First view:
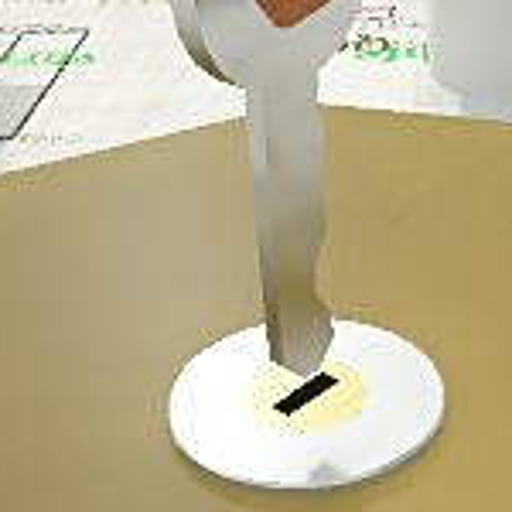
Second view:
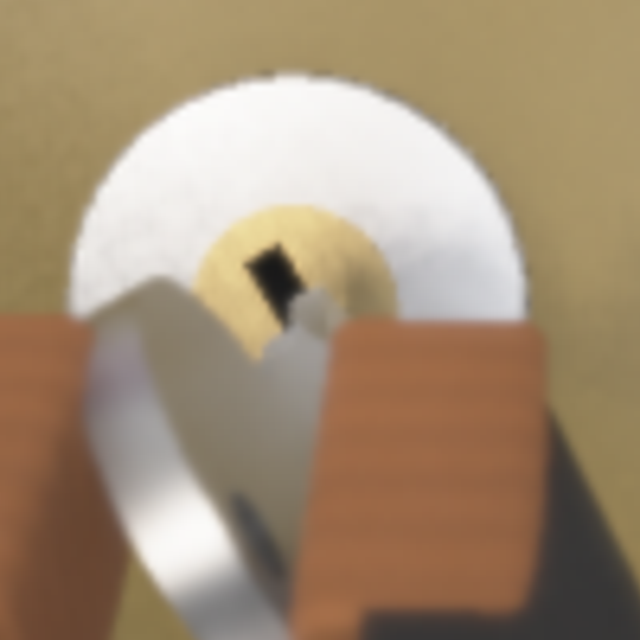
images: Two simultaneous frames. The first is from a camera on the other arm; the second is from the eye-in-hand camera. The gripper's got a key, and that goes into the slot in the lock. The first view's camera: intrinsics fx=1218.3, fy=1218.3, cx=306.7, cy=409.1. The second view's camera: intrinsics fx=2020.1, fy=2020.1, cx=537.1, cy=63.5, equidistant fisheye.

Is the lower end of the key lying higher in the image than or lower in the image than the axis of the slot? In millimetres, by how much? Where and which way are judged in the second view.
Lower, 0.9 mm
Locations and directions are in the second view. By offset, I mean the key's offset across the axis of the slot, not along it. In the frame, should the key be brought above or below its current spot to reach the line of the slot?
Above
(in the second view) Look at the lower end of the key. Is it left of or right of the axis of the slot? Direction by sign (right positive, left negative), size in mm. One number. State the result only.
3.7
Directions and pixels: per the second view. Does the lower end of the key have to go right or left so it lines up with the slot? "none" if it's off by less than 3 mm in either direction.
Left
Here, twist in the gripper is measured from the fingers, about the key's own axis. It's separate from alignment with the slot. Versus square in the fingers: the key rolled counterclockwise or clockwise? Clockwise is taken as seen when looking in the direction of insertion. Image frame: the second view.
Counterclockwise
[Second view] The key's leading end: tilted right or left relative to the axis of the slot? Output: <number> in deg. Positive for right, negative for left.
0.0
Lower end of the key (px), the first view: [304, 370]
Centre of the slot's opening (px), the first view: [305, 393]
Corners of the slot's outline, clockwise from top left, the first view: [269, 407], [322, 371], [341, 380], [288, 417]
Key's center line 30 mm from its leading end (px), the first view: [285, 101]
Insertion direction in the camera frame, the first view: [0.06, 0.80, 0.60]
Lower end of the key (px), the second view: [341, 337]
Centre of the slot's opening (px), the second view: [294, 308]
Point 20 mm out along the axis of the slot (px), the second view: [252, 365]
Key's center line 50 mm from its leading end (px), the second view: [220, 560]
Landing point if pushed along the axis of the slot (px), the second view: [350, 321]
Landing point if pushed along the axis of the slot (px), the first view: [307, 414]
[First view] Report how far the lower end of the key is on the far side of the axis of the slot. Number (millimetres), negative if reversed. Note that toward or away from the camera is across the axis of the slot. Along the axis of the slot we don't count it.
-3.8
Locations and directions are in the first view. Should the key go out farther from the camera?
Yes
